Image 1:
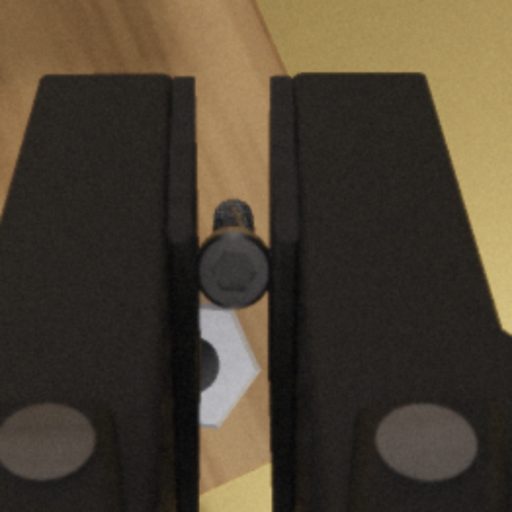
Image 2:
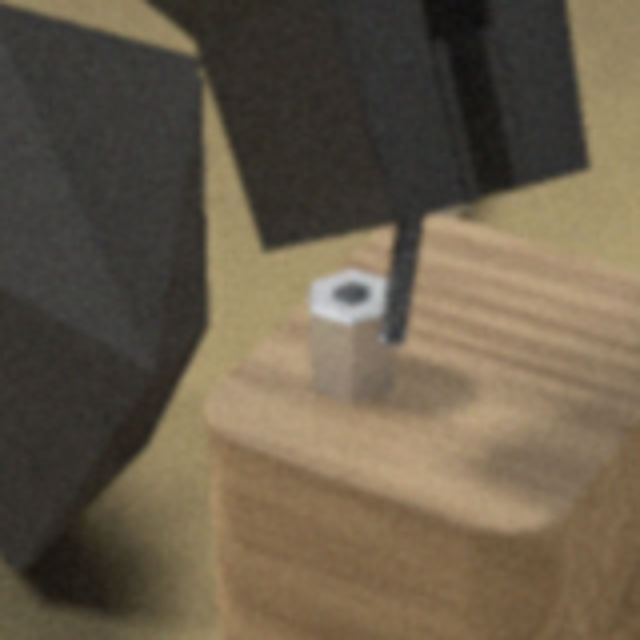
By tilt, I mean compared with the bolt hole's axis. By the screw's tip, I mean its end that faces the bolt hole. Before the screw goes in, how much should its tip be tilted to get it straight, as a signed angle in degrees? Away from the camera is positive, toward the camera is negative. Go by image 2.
+2°

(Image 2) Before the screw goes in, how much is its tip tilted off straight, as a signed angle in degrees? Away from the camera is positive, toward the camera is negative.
-2°

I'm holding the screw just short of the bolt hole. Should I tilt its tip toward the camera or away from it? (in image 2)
Away from the camera.

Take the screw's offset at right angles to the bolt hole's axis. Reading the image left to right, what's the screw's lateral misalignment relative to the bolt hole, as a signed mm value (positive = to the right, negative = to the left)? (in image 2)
+4 mm

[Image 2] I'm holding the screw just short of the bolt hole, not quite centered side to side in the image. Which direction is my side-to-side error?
Rightward.

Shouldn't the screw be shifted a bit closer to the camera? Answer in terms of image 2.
No

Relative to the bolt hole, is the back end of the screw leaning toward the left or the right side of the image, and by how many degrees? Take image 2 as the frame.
Toward the right side, 7 degrees

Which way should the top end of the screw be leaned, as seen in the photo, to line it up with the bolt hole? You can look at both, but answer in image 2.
Left

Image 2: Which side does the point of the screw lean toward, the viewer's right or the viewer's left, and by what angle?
The viewer's left, 7°
